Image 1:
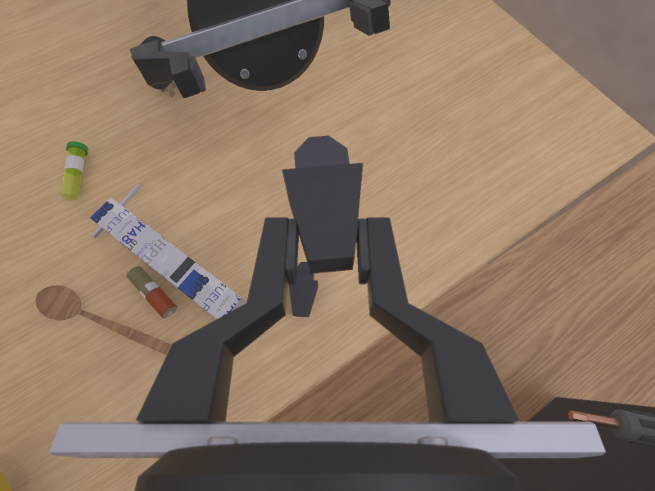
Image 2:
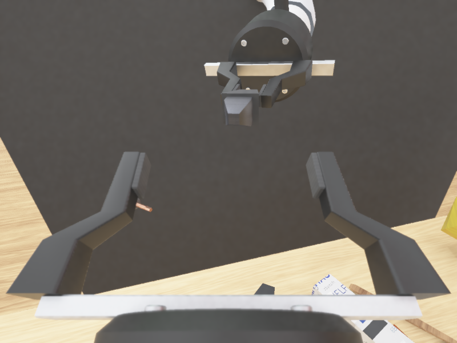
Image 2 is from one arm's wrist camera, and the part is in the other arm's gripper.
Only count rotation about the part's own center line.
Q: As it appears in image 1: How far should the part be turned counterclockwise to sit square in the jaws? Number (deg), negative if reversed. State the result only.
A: -0.7
